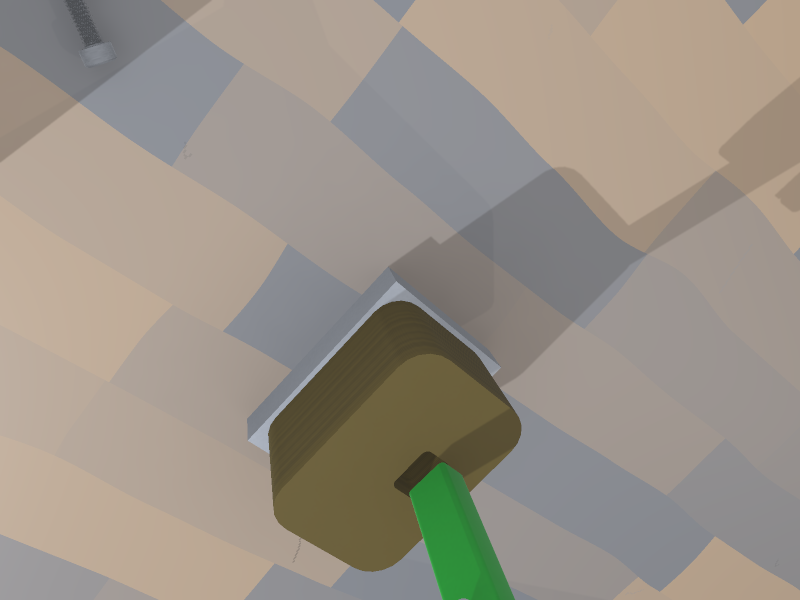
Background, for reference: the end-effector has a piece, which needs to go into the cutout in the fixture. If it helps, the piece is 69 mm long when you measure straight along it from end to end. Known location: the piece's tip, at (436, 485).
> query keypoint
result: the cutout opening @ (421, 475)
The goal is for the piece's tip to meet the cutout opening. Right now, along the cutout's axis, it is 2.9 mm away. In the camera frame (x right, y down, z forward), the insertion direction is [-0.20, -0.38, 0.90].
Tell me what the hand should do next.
Move the piece 2.1 mm left and 1.2 mm towards the camera. Then push it straight in.
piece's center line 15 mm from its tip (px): (455, 537)
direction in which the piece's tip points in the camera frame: [-0.19, -0.41, 0.89]
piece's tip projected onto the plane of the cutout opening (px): (432, 476)
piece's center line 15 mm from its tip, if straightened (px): (456, 535)
